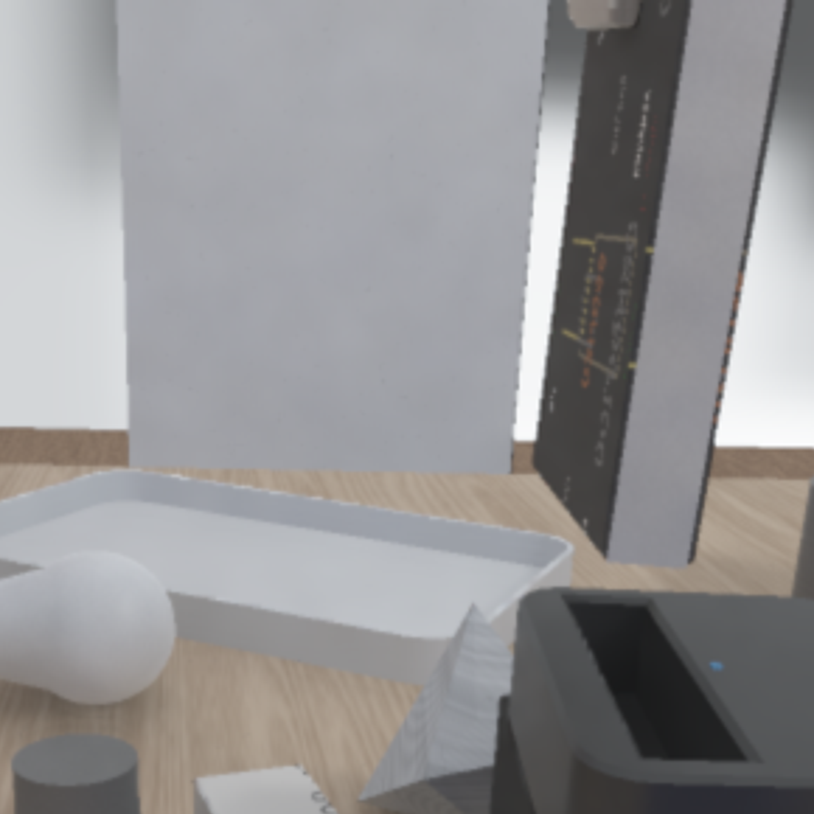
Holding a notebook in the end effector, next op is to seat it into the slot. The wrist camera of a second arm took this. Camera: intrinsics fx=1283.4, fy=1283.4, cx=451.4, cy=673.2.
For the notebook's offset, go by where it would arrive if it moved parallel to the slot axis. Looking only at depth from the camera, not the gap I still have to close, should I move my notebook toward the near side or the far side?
Toward the near side.

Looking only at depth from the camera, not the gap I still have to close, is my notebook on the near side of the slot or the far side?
It's on the far side.

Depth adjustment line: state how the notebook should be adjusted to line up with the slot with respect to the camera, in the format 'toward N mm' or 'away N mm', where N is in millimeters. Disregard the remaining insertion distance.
toward 18.4 mm

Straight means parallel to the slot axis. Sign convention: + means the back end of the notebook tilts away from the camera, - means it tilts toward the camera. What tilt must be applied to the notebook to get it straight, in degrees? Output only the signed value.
-2

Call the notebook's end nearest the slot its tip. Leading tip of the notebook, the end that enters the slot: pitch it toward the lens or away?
Away

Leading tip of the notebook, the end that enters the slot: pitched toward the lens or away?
Toward the lens

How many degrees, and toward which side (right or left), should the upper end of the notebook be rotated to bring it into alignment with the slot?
2° to the left

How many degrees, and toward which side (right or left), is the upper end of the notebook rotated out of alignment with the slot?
2° to the right

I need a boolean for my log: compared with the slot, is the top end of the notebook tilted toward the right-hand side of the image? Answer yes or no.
yes

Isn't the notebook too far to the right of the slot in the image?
No

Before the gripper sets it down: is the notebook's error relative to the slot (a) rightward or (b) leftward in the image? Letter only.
b

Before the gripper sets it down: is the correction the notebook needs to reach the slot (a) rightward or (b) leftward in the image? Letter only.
a
